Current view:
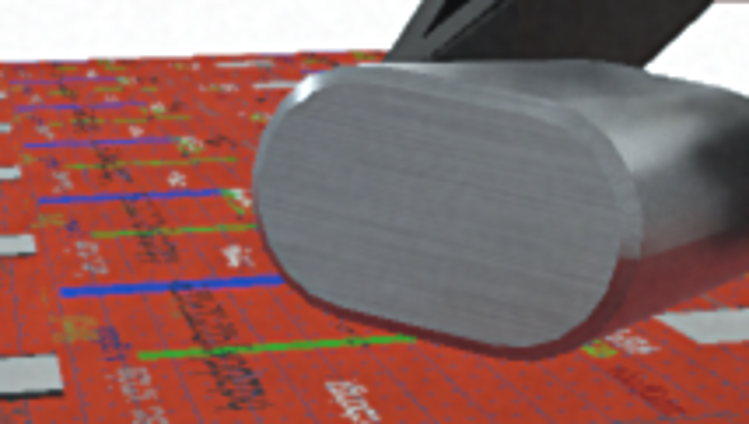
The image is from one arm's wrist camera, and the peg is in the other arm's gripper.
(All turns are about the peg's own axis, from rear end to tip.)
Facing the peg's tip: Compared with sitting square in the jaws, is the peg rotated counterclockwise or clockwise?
clockwise
